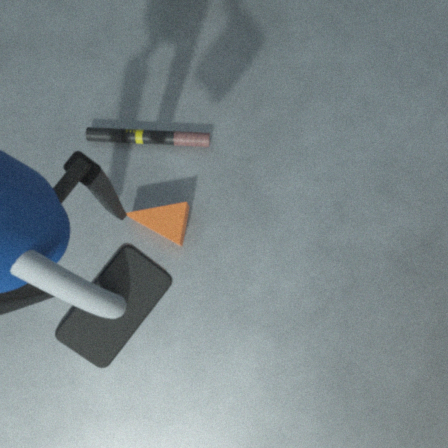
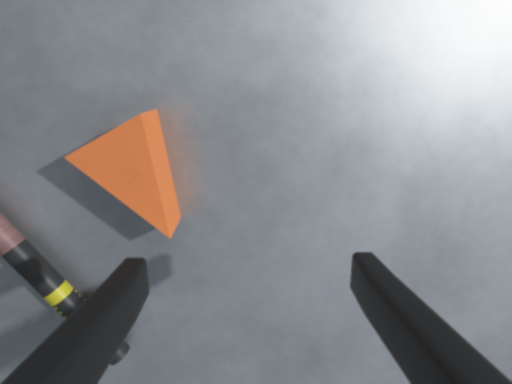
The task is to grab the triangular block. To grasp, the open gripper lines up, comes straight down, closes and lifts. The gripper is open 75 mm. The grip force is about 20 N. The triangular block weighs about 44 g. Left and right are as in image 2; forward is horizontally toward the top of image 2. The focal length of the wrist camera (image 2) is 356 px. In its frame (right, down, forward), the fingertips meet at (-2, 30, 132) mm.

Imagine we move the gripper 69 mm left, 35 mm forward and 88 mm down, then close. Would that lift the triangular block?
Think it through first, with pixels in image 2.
Open fingertips: (61, 144) and (193, 142)
Their height above the table: 9 mm
Way in: clear.
The fingers overlap it by 25 mm from their tips.
Width at the pads: 43 mm
Once gripped, the pads press on it head-on.
Weight: about 44 g
Center of mass: (135, 165), 14 mm horizontally from the middle of where it's gripped
The pads can hold that.
Answer: Yes.

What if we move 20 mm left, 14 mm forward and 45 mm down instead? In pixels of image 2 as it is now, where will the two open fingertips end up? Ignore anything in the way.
(127, 201) and (285, 198)

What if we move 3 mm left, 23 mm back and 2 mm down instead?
(148, 326) and (338, 321)

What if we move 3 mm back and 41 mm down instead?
(171, 237) and (326, 234)
